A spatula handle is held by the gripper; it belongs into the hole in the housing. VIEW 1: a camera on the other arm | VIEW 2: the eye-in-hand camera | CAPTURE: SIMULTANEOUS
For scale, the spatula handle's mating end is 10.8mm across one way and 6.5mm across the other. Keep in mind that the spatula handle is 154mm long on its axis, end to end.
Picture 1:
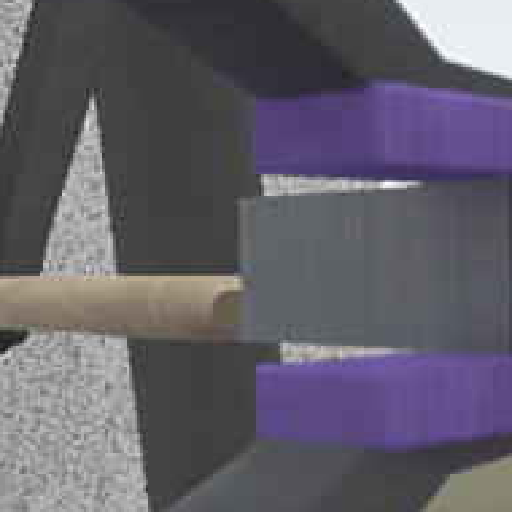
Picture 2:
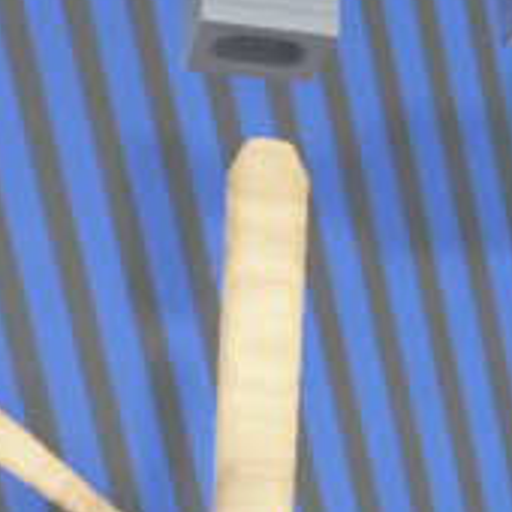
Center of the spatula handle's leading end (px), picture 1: (241, 309)
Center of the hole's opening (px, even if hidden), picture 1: (319, 269)
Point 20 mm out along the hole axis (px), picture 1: (208, 270)
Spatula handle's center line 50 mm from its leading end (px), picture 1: (41, 302)
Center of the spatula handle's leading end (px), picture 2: (269, 146)
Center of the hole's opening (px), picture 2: (258, 53)
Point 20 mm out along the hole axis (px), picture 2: (258, 214)
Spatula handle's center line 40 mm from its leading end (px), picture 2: (254, 453)
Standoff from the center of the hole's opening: 9.7 mm
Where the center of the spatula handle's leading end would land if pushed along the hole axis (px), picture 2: (269, 70)
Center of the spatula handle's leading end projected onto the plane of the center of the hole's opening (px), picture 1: (298, 310)
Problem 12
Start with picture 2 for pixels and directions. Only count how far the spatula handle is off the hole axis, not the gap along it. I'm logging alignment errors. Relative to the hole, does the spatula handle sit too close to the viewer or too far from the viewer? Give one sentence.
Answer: It sits too far from the viewer.
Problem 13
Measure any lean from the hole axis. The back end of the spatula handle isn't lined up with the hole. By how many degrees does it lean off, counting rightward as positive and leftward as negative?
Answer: -3°
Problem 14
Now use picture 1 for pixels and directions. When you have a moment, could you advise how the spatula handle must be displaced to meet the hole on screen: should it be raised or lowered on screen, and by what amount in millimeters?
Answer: Raised, 3.9 mm
